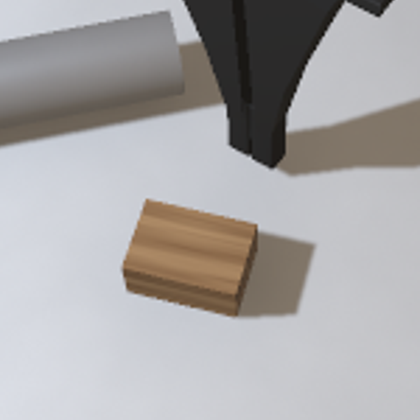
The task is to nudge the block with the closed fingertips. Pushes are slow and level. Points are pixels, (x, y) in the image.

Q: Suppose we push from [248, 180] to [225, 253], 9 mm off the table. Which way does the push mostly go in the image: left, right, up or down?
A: down

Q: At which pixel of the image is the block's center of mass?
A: [191, 258]

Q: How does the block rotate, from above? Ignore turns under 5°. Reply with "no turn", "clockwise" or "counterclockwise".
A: clockwise
